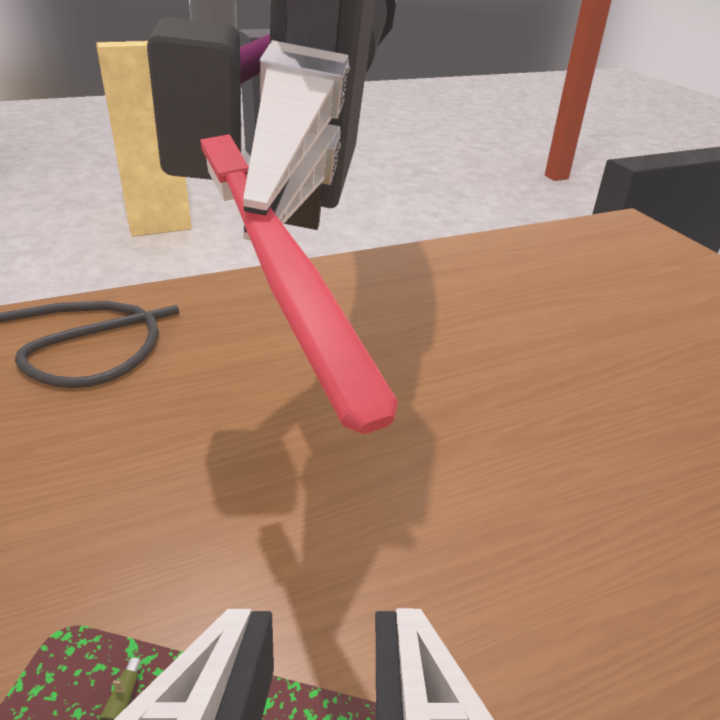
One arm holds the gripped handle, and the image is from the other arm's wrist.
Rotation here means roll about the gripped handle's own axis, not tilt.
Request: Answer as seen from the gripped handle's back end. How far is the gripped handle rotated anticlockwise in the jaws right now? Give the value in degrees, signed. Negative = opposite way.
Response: -4.9

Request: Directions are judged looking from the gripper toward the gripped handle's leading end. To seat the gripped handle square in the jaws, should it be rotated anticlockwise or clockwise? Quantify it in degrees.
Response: 4.9° anticlockwise

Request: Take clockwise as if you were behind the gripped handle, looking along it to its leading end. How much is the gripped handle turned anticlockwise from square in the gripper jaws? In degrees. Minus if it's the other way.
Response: -4.9
